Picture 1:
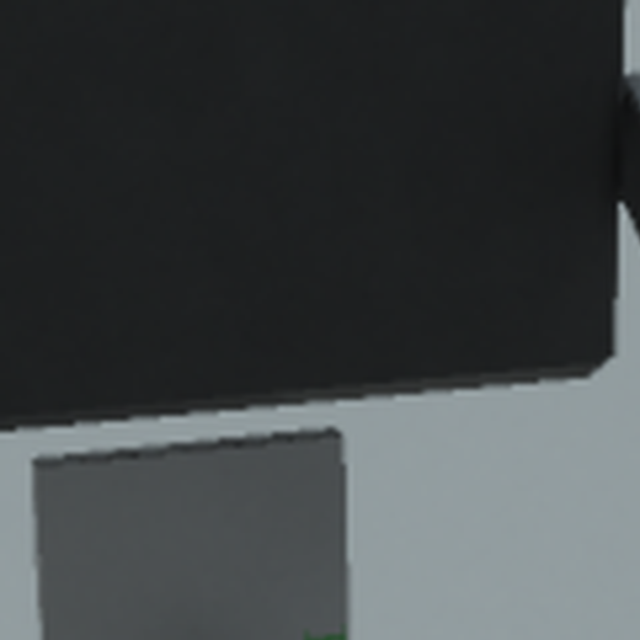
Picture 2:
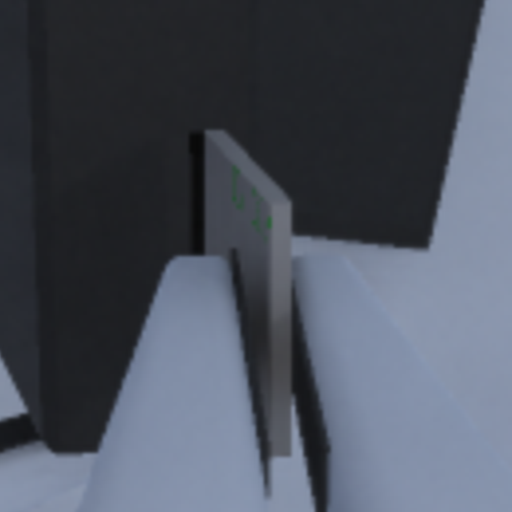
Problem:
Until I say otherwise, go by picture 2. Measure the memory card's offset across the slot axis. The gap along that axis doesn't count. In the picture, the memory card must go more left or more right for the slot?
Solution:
More right
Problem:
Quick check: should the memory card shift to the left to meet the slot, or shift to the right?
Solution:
It should shift to the right.
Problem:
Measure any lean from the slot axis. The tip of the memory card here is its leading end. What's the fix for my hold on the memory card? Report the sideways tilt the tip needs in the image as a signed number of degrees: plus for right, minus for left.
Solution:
-4°
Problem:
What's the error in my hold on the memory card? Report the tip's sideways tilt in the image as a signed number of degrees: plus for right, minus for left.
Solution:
4°
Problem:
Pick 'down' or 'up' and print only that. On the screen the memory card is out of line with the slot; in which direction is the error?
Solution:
up
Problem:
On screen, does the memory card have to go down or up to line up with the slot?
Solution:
Down
